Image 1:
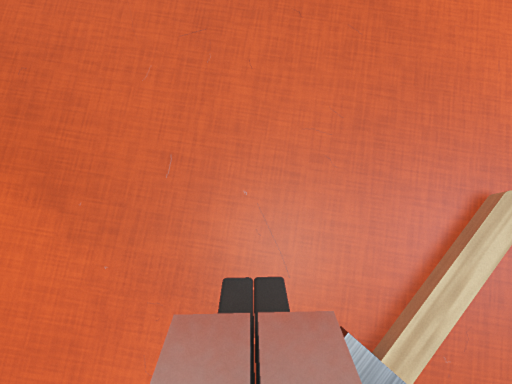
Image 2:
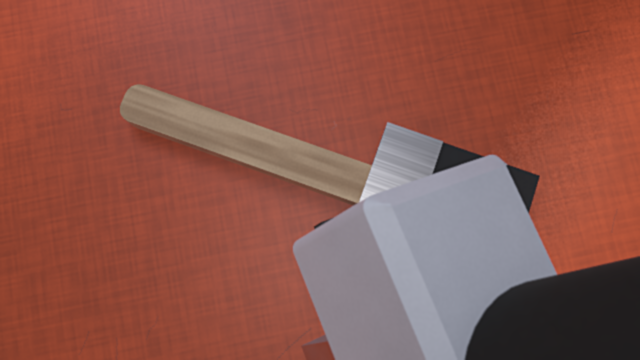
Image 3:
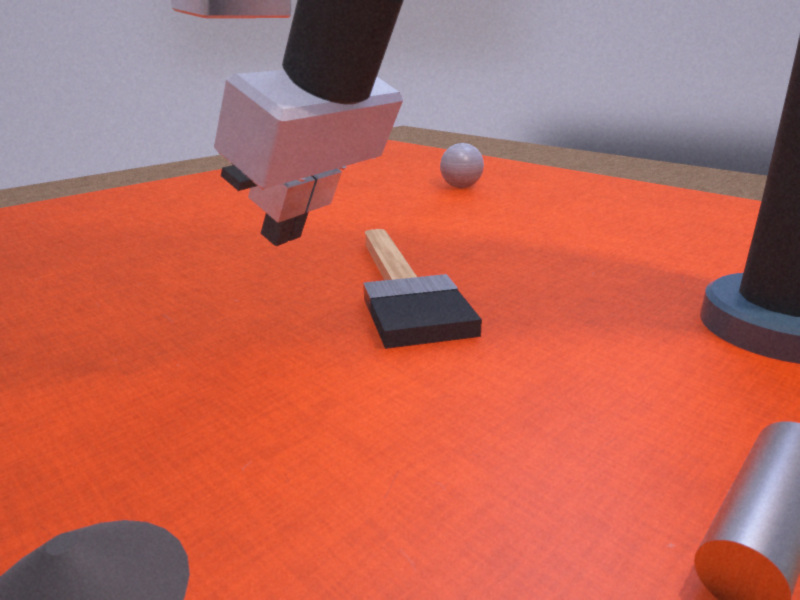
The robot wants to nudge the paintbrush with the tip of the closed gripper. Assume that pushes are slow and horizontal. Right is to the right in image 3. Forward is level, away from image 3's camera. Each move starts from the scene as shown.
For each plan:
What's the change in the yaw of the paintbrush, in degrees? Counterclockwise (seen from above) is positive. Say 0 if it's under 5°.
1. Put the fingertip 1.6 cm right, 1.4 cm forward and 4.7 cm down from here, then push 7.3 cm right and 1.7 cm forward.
0
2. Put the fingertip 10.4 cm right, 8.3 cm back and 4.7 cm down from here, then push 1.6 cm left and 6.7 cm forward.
0
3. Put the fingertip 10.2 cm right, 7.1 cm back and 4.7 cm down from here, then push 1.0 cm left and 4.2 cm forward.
0
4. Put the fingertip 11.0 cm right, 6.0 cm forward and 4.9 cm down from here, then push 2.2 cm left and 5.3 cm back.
-21
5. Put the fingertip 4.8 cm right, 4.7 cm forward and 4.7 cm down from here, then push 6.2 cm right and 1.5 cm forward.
-40
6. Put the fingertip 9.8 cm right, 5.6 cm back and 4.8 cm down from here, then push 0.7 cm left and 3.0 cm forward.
0
